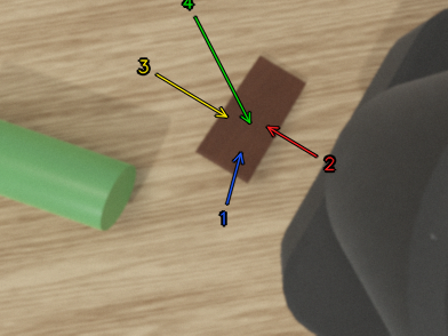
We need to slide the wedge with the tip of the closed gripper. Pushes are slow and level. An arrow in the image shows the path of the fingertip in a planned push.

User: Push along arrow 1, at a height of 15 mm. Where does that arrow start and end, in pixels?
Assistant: From (227, 203) to (240, 153)

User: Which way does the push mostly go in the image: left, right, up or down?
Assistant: up

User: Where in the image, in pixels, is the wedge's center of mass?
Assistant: (246, 128)

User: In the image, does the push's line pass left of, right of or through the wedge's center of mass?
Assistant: Through it

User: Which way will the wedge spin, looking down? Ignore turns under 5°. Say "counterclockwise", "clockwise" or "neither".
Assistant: neither
